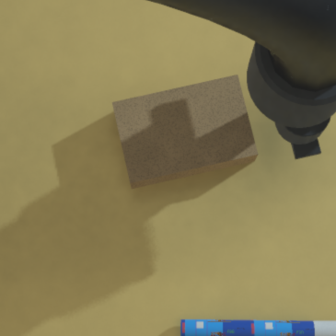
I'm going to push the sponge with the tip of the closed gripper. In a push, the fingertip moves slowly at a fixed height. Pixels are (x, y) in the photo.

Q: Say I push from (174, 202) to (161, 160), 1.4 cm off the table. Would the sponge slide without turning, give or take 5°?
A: No
